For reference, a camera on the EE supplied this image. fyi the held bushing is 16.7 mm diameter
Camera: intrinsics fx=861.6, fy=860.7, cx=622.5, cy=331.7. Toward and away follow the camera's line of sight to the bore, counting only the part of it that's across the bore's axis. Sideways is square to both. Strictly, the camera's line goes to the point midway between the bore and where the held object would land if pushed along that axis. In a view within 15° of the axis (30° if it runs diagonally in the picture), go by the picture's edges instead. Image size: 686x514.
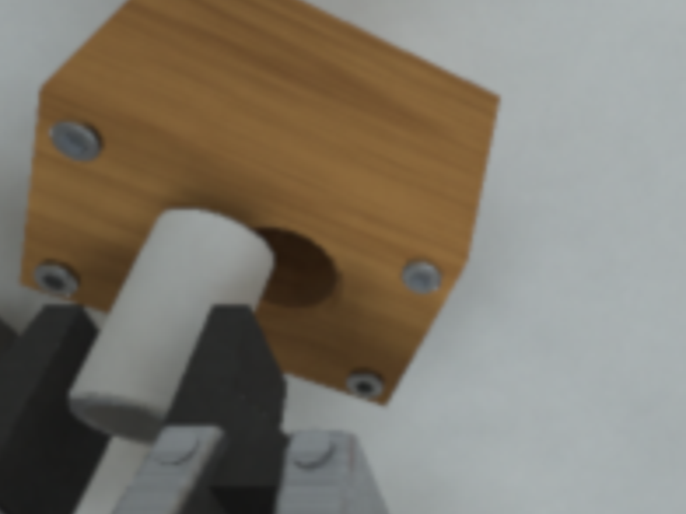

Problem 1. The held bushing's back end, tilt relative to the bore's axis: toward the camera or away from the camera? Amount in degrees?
Away, 17°
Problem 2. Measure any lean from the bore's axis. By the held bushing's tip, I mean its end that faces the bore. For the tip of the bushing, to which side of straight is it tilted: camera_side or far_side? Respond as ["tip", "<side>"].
["tip", "camera_side"]
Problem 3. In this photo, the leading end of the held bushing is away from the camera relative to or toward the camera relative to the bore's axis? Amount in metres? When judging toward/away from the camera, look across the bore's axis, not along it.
Toward, 0.005 m
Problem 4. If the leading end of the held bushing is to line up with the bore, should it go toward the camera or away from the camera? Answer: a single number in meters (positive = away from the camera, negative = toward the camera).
0.005
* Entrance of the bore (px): (281, 274)
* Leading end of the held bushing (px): (216, 244)
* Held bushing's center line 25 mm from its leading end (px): (148, 394)
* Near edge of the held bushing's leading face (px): (227, 219)
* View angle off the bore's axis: 44°
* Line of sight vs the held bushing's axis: 61°
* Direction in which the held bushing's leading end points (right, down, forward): [0.12, -0.85, 0.51]
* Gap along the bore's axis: 0.005 m
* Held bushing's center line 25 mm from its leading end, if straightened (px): (149, 365)
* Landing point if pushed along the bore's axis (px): (226, 226)
